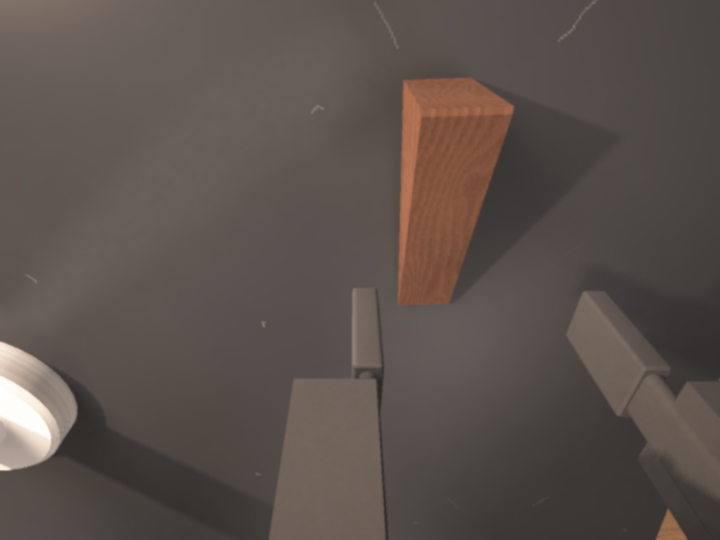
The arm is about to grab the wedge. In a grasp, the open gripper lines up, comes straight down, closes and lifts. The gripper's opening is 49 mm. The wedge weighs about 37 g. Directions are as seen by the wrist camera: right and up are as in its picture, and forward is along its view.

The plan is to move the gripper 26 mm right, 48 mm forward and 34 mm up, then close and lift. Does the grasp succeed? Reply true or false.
false
